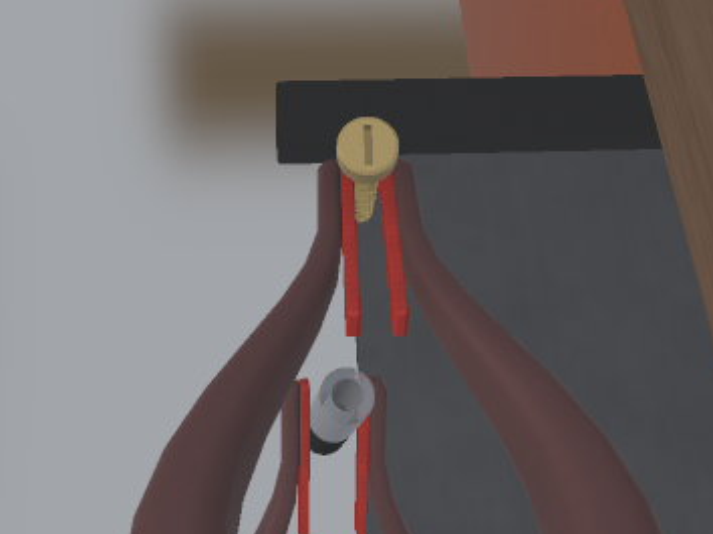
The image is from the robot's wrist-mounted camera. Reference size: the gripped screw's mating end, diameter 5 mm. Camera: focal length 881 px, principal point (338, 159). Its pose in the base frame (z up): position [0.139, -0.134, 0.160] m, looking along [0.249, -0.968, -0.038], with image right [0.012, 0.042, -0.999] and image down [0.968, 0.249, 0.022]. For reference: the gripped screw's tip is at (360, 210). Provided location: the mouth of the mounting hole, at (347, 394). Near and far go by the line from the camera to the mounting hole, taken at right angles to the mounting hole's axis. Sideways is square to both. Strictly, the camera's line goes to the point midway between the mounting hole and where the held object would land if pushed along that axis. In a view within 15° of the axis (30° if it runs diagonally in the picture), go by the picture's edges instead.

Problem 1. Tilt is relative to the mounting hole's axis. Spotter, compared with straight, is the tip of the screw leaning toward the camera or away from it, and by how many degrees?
Away from the camera, 9°
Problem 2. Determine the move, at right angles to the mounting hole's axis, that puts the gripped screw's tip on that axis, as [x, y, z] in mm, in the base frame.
[24.4, 20.9, 2.2]
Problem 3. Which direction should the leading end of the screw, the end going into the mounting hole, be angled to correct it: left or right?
left
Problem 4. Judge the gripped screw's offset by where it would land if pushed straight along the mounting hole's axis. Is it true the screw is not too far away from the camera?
No
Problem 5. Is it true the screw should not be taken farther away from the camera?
Yes
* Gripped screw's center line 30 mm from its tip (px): (366, 157)
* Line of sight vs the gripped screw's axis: 16 degrees
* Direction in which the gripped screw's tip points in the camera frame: [-0.01, 0.33, 0.94]
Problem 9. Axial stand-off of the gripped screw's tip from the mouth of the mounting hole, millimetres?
Unclear from nearly end-on: roughly 2 to 20 mm. A side view would help.
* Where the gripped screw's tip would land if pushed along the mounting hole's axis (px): (351, 232)
